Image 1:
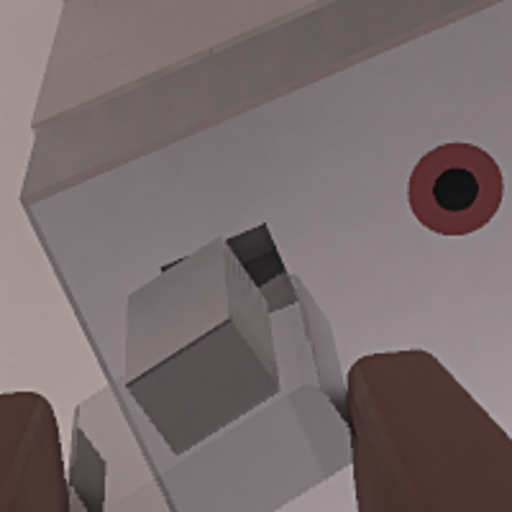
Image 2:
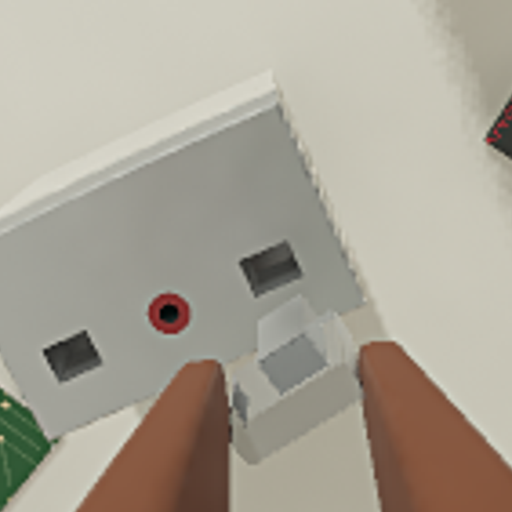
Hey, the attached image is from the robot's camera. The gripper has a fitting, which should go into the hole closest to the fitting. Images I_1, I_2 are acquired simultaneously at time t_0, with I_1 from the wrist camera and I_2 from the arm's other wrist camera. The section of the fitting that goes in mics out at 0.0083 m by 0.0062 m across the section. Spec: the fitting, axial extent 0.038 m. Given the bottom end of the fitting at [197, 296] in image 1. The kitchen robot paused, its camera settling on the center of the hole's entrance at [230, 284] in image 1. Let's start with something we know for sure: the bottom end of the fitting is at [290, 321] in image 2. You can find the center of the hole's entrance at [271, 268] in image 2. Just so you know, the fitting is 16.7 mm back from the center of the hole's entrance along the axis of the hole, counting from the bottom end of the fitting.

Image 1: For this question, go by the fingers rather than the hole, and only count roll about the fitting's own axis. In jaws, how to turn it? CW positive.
+28°

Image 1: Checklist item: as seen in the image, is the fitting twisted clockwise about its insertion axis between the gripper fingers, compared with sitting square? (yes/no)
No

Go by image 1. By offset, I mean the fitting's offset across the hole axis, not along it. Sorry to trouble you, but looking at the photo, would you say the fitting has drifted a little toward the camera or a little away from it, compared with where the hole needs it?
toward

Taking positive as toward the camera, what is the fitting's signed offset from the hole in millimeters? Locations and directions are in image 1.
+4.5 mm

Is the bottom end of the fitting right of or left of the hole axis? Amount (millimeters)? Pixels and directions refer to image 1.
2.6 mm left

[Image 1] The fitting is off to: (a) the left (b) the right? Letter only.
a

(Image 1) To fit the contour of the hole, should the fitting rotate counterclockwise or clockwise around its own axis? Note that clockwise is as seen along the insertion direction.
clockwise

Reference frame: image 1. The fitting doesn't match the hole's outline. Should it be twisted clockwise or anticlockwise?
clockwise

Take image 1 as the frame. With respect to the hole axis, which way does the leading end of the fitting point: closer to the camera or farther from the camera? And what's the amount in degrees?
0 degrees
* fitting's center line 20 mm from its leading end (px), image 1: [202, 389]
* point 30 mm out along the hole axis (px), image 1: [238, 416]
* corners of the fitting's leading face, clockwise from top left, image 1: [131, 294], [219, 236], [262, 299], [175, 355]
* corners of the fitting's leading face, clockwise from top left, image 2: [259, 320], [300, 293], [320, 322], [279, 348]
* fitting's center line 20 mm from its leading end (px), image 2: [292, 364]
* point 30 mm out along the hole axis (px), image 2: [273, 320]
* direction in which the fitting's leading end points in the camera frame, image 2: [-0.03, -0.38, 0.92]
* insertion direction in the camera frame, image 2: [-0.04, -0.37, 0.93]
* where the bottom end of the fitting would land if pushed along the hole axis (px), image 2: [287, 292]
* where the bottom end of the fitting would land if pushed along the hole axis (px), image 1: [195, 233]
